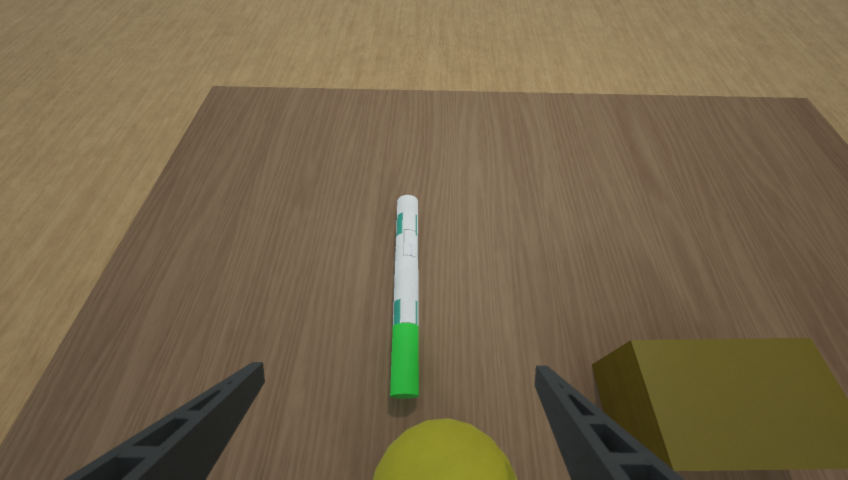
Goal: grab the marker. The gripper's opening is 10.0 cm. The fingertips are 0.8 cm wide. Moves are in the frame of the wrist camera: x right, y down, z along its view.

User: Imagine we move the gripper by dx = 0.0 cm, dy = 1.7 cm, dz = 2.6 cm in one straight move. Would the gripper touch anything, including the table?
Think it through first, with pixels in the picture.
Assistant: Path of the gripper's tip: (399, 373) to (403, 389)
Height above the table: 8.8 cm to 5.6 cm
Nothing is in the way.
Answer: No
